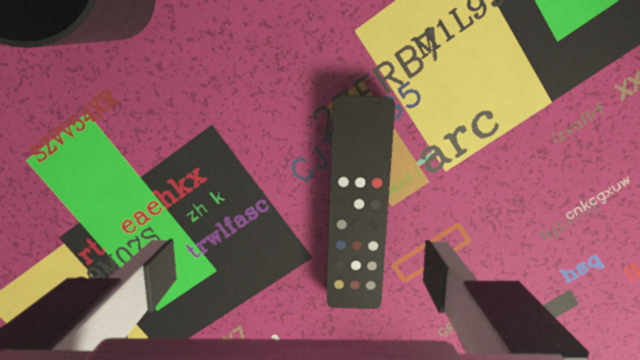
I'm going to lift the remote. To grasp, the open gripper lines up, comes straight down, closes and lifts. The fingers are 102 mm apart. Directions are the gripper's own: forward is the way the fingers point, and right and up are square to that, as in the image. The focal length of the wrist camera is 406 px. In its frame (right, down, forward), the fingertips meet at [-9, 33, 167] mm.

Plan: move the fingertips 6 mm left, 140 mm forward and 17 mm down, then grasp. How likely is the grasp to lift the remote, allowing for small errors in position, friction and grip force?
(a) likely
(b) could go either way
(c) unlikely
c

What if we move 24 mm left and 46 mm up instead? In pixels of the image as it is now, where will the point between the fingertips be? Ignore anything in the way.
[235, 147]

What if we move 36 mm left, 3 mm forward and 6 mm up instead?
[211, 242]

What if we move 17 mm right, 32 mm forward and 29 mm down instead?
[336, 286]

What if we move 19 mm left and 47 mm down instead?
[258, 358]

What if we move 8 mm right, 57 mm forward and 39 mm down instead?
[320, 281]

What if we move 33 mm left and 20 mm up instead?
[216, 212]

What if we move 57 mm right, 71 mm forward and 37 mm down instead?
[402, 267]

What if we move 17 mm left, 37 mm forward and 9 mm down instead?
[269, 244]
